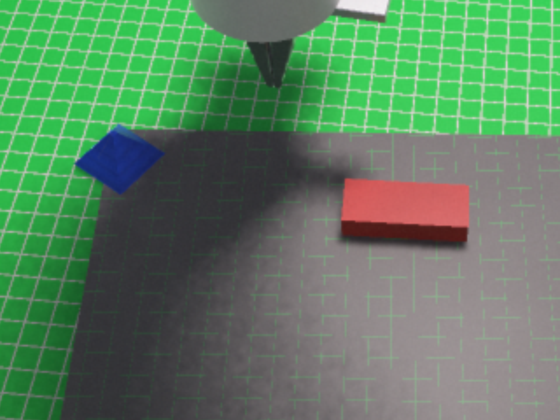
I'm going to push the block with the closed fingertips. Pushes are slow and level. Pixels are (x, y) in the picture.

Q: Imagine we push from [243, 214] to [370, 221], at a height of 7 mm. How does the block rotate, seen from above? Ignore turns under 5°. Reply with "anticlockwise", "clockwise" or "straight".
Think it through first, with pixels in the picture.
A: In the picture, it goes mostly right.
The center of mass is at [405, 210].
The push's line passes below the center of mass.
Pushing right, below the center of mass, turns it counterclockwise.
Answer: anticlockwise
